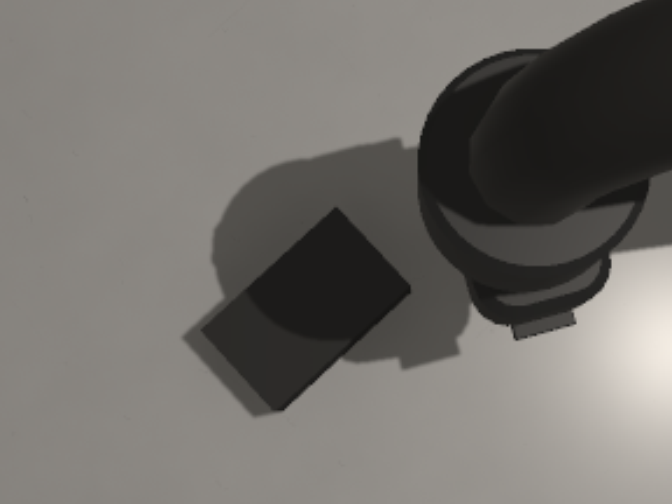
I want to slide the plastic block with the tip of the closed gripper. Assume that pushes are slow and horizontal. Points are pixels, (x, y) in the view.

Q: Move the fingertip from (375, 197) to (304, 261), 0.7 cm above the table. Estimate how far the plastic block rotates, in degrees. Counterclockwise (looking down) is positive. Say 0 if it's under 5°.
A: 15
